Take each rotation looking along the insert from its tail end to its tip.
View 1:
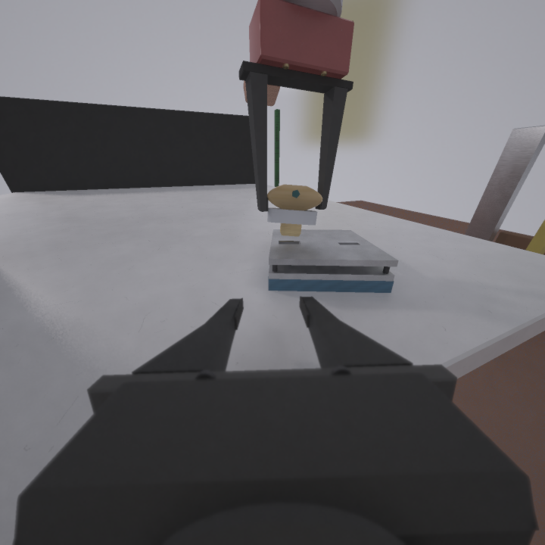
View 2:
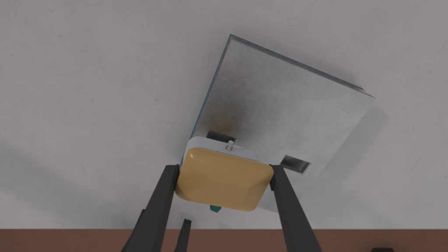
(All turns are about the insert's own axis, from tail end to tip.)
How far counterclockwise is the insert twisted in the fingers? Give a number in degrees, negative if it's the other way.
-18.6
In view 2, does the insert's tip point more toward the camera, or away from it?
away
